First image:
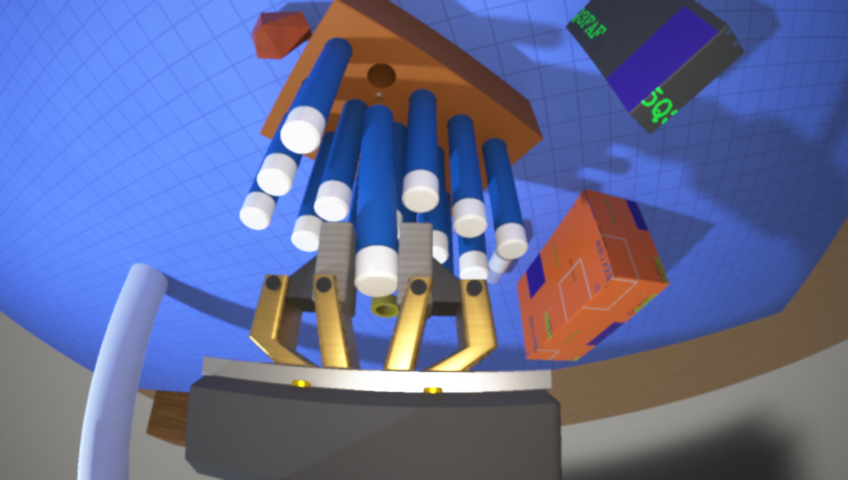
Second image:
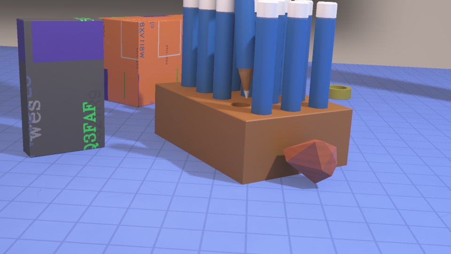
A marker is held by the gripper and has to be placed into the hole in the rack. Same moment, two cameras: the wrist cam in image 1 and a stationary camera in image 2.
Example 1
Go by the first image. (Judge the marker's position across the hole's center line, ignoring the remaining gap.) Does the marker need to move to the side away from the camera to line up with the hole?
No

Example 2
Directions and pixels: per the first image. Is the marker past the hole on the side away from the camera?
Yes

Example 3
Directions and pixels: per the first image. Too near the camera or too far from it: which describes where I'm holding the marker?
Too far from it.

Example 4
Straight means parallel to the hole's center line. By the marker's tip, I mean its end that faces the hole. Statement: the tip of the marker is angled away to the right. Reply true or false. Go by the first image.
false
